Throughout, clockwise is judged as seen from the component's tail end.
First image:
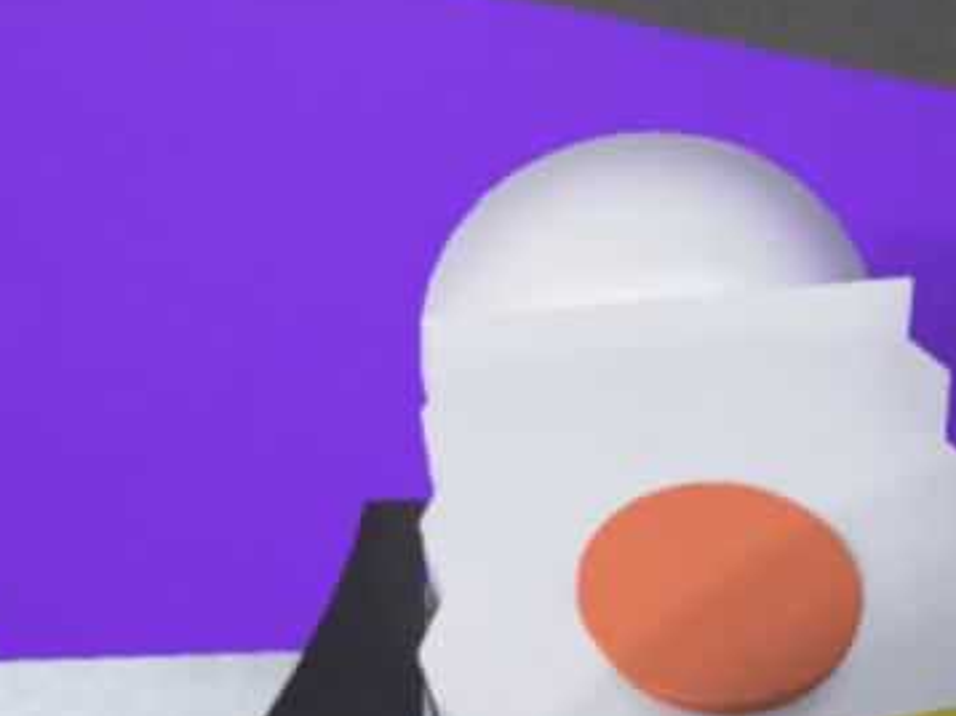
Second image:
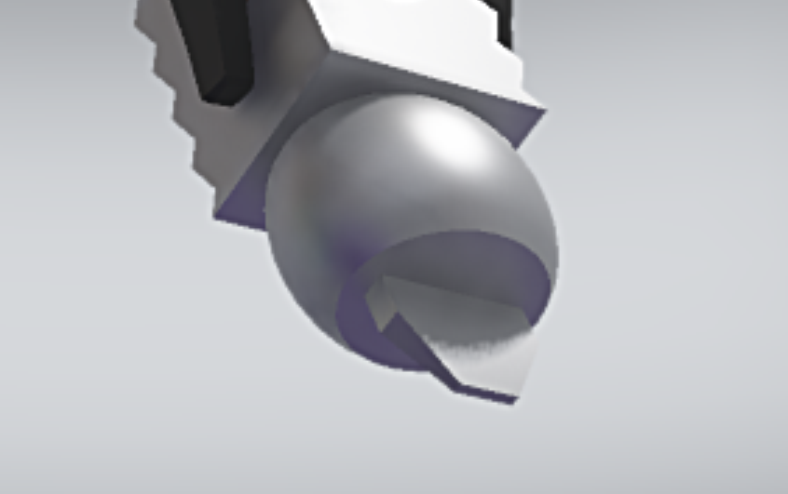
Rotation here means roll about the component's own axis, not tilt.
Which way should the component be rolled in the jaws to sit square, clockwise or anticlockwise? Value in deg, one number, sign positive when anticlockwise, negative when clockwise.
-6.2
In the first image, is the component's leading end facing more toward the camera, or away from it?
away
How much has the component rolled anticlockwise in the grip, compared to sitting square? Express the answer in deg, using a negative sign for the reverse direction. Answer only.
6.2
